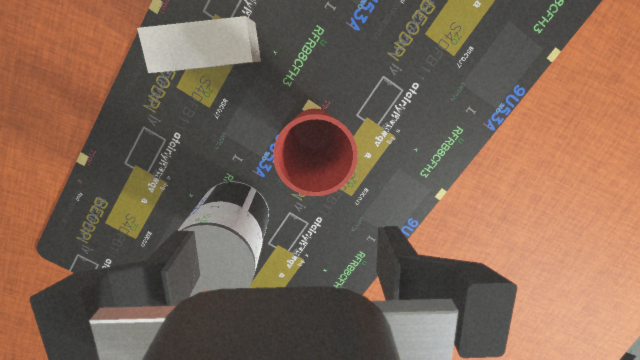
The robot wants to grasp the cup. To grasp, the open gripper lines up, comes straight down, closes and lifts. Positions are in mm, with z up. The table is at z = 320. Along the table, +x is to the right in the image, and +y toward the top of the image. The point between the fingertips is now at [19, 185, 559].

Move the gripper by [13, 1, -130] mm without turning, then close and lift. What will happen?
The fingers miss it, and close on air.

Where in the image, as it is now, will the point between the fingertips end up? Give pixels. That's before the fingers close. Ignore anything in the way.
[315, 160]

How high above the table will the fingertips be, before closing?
110 mm
